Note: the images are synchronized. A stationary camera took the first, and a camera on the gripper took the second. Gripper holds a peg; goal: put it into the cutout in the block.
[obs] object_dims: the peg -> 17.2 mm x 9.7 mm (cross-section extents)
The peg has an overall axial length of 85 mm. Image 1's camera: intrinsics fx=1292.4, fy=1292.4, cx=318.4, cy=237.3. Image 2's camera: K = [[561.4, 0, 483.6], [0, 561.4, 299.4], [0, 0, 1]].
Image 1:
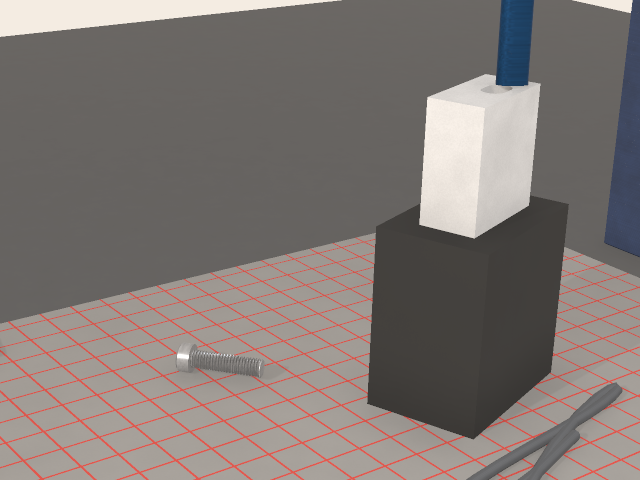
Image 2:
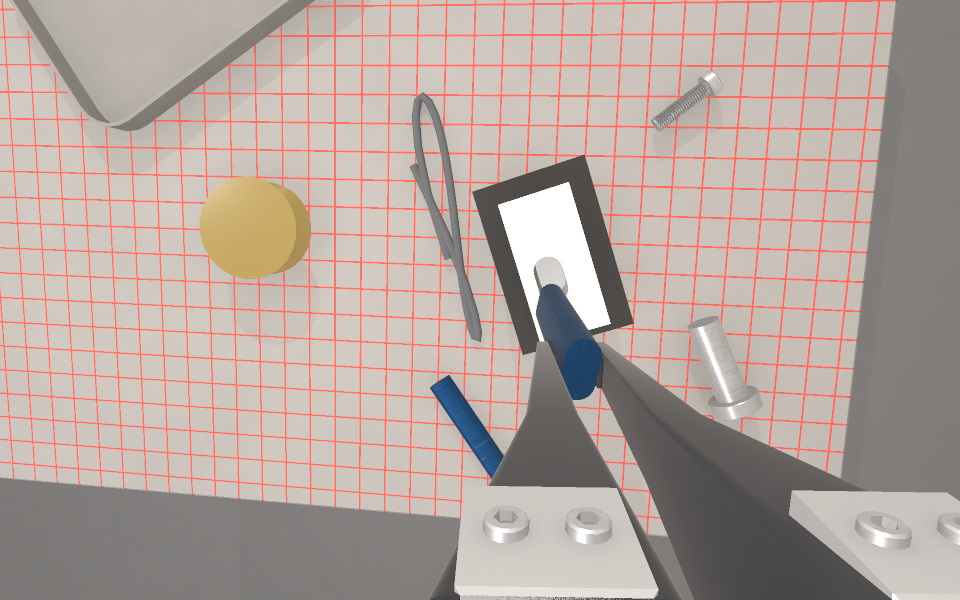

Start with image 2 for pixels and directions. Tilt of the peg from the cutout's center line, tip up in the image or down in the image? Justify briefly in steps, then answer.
Tip at [549, 304]
50 mm back along its center line: [564, 335]
If it were straight, that would be at [549, 323]
The difference has a component of 12.1 px down in the image
At about 3.02 px/mm, that's 12.1 / 3.02 = 4.0 mm
Its tail end leans asin(4.0 / 50) = 5° that way, so its tip points up in the image
Answer: Up
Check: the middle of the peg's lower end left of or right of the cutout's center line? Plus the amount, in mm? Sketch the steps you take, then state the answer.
Tip at [549, 304], cutout at [550, 279]
Gap along the axis ≈ 1.0 mm
Pushed straight in, it lands at [549, 303]
Its miss has a component of 1.2 px left
Scale that way ≈ 2.43 px/mm
Offset = 1.2 / 2.43 = 0.5 mm
Answer: 0.5 mm left
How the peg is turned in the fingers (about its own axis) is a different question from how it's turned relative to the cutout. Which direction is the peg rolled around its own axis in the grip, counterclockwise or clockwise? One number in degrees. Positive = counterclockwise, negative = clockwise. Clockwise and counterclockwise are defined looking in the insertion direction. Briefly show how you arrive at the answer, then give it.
Across its tip, its midline runs from [537, 301] to [560, 306]
Square in the fingers, that would run from [537, 303] to [560, 304]
So it's rolled about 11° clockwise
Answer: -11
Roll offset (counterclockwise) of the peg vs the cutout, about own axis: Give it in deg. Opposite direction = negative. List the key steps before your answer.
Across its tip, its midline runs from [537, 301] to [560, 306]
Matched to the cutout, that would run from [538, 307] to [560, 300]
So it's rolled about 29° clockwise
Answer: -29
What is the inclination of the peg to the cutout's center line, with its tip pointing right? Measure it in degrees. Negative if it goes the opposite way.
-5
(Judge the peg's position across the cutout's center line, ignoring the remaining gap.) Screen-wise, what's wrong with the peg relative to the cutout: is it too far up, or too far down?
It's too far down on the screen.
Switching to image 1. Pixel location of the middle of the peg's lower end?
[511, 84]
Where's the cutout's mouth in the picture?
[496, 89]
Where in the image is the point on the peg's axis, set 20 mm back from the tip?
[514, 43]
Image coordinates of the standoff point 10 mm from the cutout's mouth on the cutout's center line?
[498, 68]
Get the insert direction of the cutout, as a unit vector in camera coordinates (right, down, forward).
[-0.03, 0.93, 0.35]
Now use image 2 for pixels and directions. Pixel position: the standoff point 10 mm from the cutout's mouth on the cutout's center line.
[551, 282]
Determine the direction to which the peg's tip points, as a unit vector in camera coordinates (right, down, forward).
[0.02, -0.20, 0.98]
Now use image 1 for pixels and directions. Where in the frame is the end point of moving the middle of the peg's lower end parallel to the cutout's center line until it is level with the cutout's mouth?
[511, 86]
